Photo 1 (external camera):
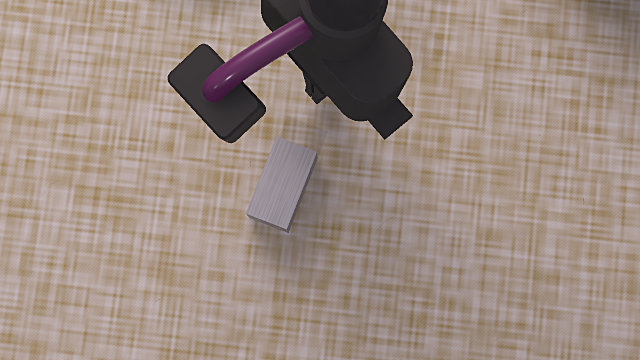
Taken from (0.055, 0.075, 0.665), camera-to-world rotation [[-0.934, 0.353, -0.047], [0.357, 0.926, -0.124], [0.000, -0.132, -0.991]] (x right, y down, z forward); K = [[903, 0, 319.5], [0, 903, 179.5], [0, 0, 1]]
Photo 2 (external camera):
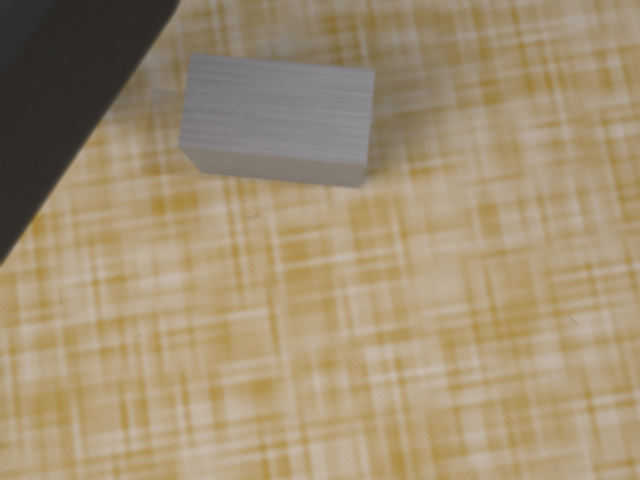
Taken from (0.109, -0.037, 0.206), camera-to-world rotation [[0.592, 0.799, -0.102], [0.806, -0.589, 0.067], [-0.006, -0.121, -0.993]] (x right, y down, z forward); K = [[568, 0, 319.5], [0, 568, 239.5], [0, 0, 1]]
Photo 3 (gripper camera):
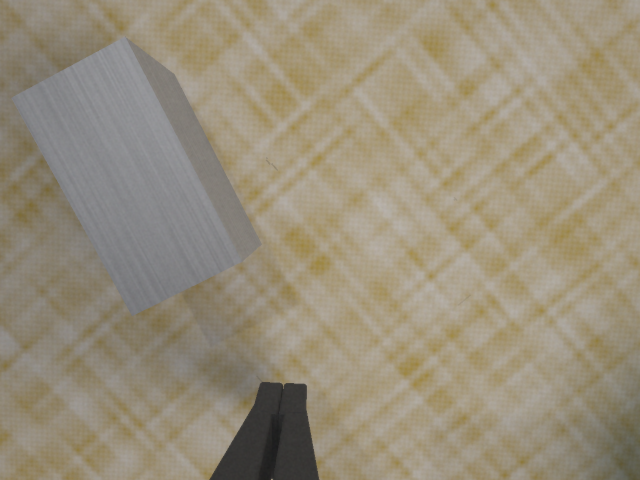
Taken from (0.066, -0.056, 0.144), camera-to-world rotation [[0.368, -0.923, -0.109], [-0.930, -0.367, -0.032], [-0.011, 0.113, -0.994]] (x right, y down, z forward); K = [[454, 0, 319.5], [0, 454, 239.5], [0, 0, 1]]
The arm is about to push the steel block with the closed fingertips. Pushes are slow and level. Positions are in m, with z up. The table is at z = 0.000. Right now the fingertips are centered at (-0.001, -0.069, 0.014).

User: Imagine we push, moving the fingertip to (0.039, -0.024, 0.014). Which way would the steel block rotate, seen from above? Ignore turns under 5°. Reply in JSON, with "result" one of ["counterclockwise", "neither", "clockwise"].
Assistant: {"result": "neither"}

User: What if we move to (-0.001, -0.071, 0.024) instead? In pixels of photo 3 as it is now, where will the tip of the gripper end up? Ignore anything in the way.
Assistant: (284, 433)

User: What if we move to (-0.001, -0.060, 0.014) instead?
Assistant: (253, 401)
